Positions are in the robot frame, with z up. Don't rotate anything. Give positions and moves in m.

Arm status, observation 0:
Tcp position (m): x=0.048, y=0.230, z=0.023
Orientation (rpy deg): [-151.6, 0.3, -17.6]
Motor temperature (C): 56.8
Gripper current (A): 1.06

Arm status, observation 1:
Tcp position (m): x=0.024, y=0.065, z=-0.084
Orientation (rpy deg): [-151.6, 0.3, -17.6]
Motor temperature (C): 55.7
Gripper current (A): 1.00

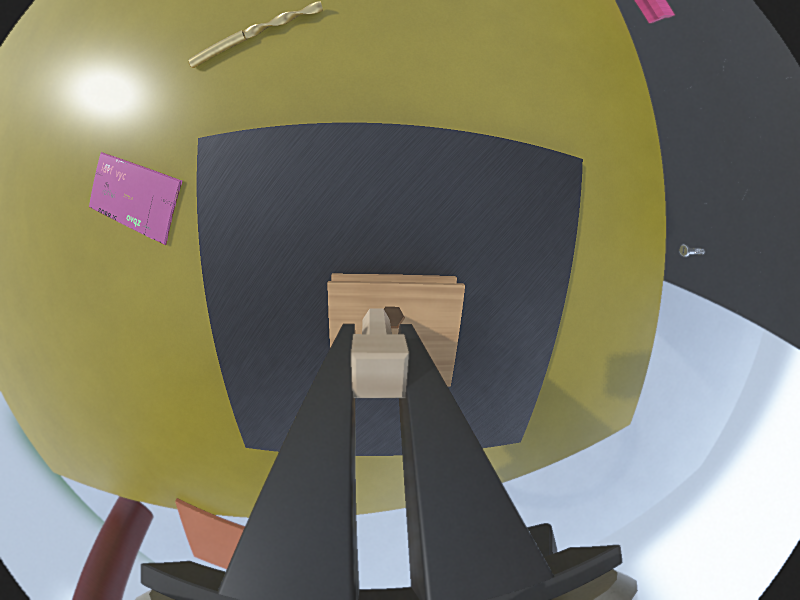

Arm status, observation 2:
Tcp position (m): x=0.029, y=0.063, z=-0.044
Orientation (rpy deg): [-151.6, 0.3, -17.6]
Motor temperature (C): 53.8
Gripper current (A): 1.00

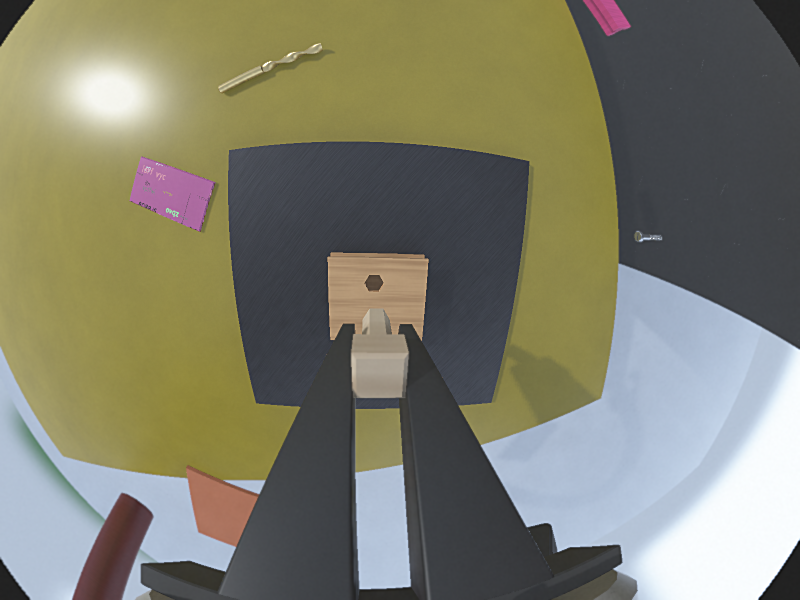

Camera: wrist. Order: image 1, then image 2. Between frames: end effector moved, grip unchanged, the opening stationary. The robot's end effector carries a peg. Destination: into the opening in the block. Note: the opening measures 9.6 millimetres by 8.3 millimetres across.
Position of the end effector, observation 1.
x=0.024, y=0.065, z=-0.084
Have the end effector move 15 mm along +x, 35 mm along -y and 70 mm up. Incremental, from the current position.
x=0.015, y=-0.035, z=0.070
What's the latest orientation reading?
[-151.6, 0.3, -17.6]
